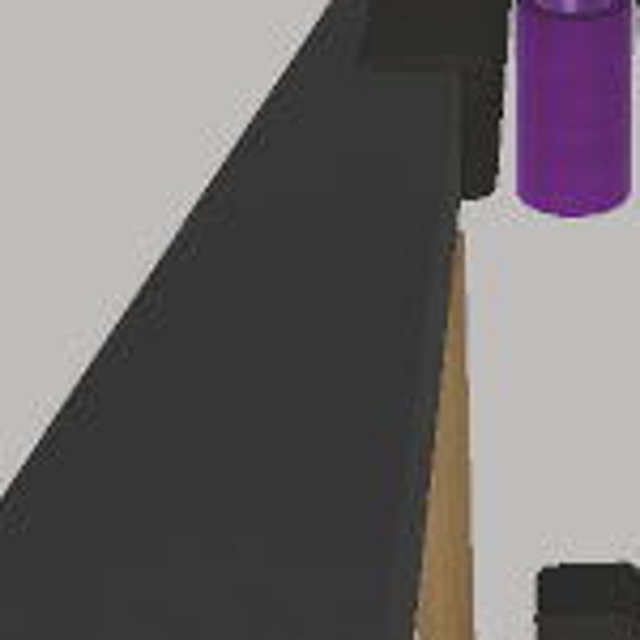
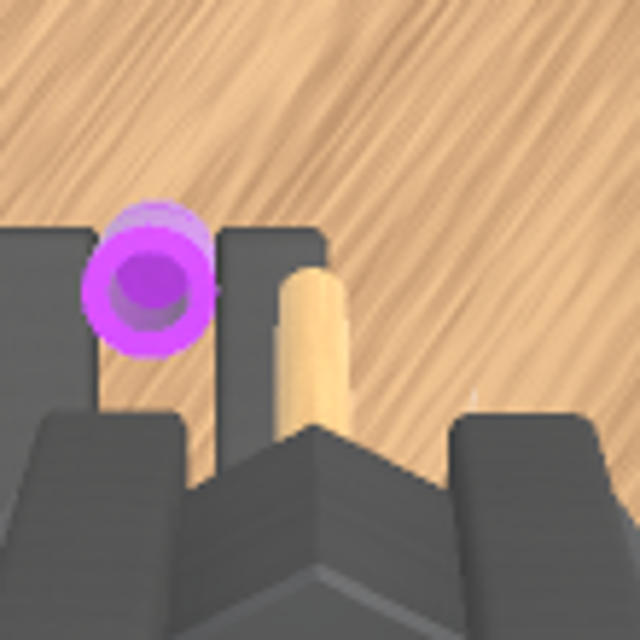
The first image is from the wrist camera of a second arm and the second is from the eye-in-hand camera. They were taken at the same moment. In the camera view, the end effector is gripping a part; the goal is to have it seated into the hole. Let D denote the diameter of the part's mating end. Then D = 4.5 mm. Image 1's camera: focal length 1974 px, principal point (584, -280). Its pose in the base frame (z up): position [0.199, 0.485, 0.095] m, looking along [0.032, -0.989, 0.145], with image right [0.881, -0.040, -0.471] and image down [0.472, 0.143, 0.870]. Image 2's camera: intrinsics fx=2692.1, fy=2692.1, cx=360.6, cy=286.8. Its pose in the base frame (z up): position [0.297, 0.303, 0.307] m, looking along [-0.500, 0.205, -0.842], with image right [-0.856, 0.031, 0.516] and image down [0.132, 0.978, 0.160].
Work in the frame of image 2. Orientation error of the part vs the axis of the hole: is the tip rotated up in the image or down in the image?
Up
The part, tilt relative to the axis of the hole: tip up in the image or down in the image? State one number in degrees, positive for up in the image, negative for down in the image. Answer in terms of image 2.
16.2
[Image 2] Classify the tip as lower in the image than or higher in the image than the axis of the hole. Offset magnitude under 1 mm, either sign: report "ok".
ok
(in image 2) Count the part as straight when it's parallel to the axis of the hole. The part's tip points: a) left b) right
b
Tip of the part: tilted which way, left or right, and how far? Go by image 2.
1.8° to the right
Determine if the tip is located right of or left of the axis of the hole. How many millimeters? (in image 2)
Right, 10.7 mm
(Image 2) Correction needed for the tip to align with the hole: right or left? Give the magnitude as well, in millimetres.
Left, 10.7 mm
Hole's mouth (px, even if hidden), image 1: (573, 189)
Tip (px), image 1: (436, 234)
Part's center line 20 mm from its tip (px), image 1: (442, 494)
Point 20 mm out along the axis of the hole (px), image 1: (572, 417)
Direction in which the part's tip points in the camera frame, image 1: [-0.03, -1.00, 0.04]
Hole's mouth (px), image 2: (149, 292)
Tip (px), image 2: (312, 300)
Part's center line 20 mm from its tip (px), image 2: (314, 430)
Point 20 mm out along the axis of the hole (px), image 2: (141, 327)
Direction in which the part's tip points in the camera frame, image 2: [-0.02, -0.37, 0.93]
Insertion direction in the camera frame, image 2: [-0.06, -0.10, 0.99]
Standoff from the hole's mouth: 3.8 mm
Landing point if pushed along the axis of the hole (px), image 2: (310, 294)
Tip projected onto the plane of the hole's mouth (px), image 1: (435, 189)
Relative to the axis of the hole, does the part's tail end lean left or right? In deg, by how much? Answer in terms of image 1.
Right, 1.1 deg
